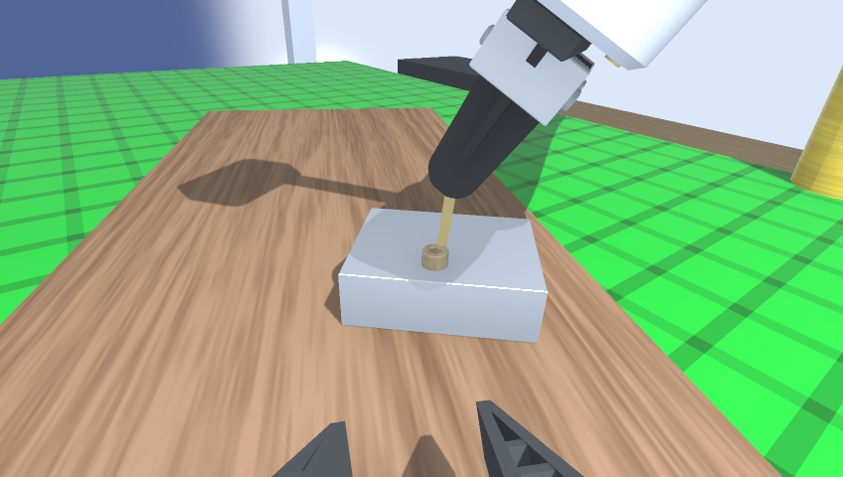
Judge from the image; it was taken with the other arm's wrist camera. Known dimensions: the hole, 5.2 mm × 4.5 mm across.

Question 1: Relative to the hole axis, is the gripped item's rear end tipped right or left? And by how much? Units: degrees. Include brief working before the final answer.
Tip at [441, 244]
10 mm back along its center line: [445, 220]
If it were straight, that would be at [443, 220]
The difference has a component of 2.7 px right
At about 2.68 px/mm, that's 2.7 / 2.68 = 1.0 mm
Its rear end leans asin(1.0 / 10) = 6° that way, so its tip points left
So: 6 deg right
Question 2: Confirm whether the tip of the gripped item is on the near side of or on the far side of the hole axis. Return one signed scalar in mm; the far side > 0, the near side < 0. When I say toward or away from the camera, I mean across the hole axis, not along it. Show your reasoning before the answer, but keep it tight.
Tip at [441, 244], hole at [435, 249]
Gap along the axis ≈ 4.2 mm
Pushed straight in, it lands at [441, 253]
Its miss has a component of 3.3 px to the near side
Scale that way ≈ 1.29 px/mm
Offset = 3.3 / 1.29 = 2.6 mm
So: -2.6
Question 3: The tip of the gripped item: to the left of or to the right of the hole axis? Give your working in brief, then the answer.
Tip at [441, 244], hole at [435, 249]
Gap along the axis ≈ 4.2 mm
Pushed straight in, it lands at [441, 253]
Its miss has a component of 6.1 px right
Scale that way ≈ 2.56 px/mm
Offset = 6.1 / 2.56 = 2.4 mm
So: Right
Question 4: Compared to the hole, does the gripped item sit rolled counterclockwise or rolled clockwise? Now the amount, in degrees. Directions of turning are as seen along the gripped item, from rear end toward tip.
Unclear from this view: somewhere between 27 deg clockwise and 12 deg counterclockwise. I'd look again from closer, or from another side.
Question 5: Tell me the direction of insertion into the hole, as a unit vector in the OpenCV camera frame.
[-0.03, 0.88, 0.48]
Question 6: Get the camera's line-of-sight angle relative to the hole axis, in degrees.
60
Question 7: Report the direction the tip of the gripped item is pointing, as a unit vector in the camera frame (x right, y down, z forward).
[-0.13, 0.88, 0.45]
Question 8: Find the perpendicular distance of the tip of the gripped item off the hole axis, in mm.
3.5
